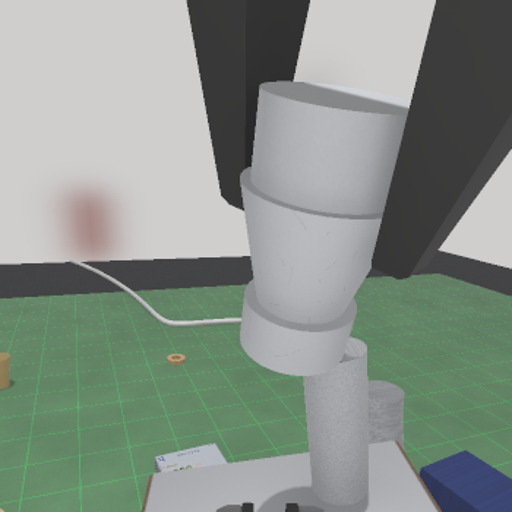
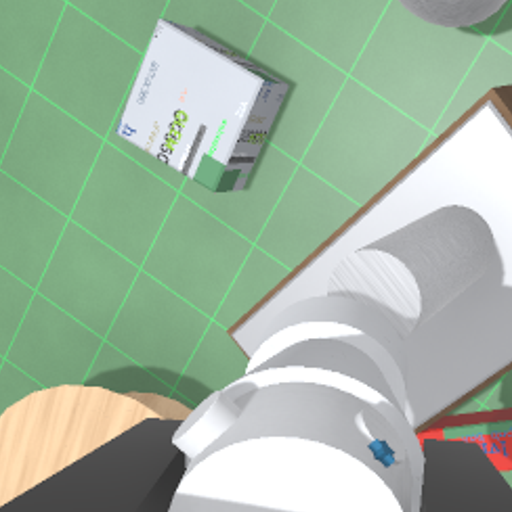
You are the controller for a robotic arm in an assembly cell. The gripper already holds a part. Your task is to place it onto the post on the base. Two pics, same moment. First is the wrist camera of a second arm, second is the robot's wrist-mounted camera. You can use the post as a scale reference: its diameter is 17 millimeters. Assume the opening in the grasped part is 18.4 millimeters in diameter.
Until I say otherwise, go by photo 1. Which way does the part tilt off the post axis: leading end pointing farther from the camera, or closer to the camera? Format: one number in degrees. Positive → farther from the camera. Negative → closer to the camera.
13

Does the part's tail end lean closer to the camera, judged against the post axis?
yes

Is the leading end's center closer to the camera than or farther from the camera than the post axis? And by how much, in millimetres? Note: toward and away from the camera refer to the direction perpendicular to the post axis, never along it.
6.5 mm closer

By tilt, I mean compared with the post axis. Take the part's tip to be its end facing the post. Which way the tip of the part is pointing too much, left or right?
It points too much to the left.

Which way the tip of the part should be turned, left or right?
It should be turned to the right.

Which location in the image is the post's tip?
[333, 348]

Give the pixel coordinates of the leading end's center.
[291, 341]

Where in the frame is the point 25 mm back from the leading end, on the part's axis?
[311, 247]

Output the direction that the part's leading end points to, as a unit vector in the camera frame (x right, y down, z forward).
[-0.10, 0.78, 0.62]

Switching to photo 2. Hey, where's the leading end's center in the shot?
[331, 367]

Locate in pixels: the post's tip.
[373, 299]

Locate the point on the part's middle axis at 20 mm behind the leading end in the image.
[318, 420]

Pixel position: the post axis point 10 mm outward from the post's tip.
[349, 315]

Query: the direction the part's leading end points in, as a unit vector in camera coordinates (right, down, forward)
[0.04, -0.45, 0.89]

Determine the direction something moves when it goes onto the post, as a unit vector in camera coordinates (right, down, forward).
[0.37, -0.37, 0.85]

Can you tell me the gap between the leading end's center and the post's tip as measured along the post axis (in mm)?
5.7

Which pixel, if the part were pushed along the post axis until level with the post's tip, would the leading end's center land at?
[345, 357]

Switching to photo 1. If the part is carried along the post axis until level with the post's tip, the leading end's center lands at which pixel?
[293, 362]
